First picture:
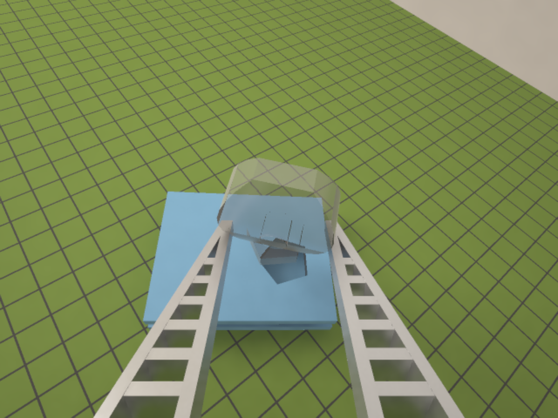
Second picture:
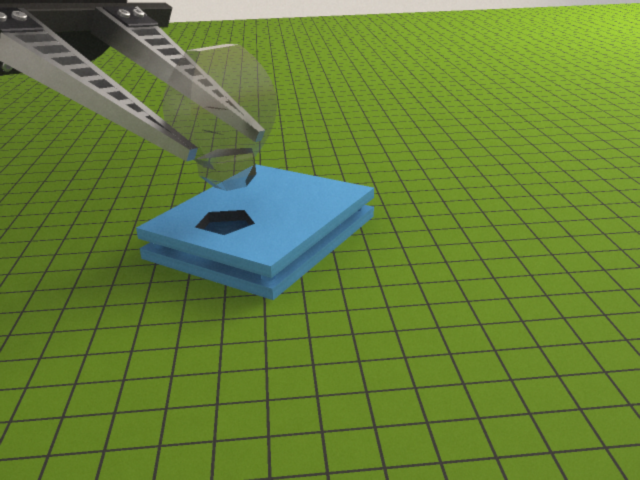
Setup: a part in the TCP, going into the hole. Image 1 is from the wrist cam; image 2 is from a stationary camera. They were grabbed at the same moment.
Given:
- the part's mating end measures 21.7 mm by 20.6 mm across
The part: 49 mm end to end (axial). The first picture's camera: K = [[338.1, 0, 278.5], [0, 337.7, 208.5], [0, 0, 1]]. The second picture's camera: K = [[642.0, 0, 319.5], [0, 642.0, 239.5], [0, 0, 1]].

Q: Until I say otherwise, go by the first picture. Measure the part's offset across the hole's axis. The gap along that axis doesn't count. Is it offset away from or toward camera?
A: Toward
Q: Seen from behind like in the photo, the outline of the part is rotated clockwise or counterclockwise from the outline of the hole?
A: clockwise
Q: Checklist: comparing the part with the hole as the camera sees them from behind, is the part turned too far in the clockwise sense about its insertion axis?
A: Yes
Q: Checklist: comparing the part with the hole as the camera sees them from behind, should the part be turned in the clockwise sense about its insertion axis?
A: No
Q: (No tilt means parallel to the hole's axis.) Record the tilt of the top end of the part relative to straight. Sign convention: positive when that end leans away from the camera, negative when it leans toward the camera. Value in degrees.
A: -5°
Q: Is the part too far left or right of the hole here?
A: left
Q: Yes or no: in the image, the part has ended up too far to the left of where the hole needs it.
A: Yes
